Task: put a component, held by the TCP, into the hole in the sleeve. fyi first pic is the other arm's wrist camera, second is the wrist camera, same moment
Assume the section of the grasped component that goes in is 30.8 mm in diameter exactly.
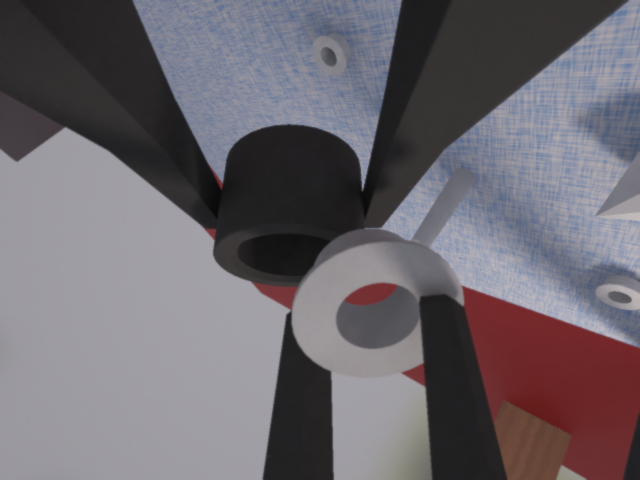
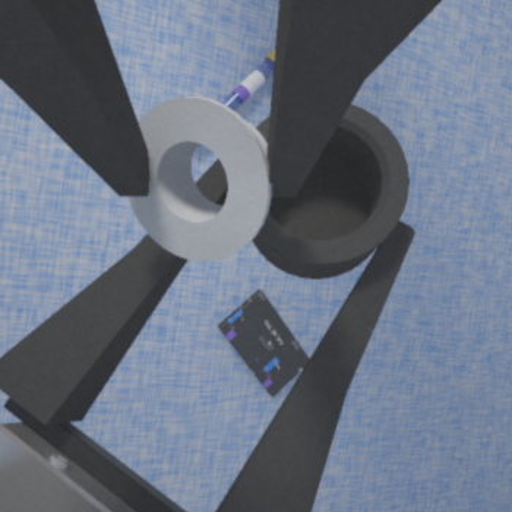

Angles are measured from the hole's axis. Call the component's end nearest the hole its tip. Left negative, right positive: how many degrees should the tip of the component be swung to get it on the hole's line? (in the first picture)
4°
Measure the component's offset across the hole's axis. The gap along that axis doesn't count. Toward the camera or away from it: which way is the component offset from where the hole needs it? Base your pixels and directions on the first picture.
Toward
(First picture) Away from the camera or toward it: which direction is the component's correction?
Away from the camera.
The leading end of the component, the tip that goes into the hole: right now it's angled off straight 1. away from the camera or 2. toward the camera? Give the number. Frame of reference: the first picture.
1
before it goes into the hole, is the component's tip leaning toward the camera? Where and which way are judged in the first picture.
no
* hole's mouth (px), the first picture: (291, 261)
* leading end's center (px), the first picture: (365, 276)
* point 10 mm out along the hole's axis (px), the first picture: (290, 290)
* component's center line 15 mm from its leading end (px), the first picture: (376, 310)
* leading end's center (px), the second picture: (223, 170)
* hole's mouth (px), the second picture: (320, 178)
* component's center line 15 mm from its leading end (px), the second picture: (196, 180)
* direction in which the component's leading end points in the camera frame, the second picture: [0.44, -0.28, 0.85]
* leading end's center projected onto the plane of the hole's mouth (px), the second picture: (228, 182)
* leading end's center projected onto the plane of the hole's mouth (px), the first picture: (363, 240)
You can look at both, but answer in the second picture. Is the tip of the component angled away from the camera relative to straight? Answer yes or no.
yes
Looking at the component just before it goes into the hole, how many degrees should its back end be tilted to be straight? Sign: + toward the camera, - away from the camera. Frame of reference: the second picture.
-27°
